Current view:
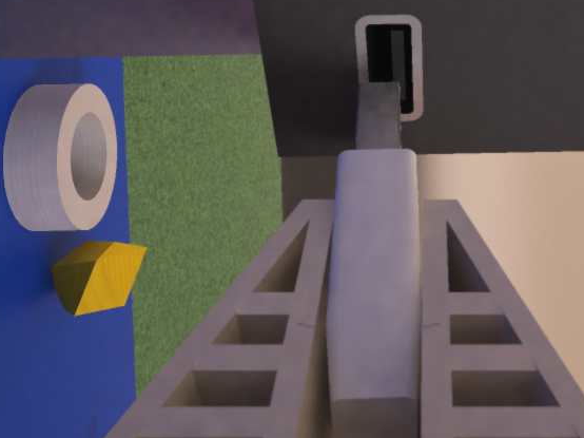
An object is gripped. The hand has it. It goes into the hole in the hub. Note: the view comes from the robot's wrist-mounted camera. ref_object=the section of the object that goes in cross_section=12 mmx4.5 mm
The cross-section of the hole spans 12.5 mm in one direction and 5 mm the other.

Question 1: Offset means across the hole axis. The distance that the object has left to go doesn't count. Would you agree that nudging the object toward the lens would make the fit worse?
No
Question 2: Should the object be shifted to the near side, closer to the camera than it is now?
Yes
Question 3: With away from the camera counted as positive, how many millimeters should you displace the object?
-5.1 mm
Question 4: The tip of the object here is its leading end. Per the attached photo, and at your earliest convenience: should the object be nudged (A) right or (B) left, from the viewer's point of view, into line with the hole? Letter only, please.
A
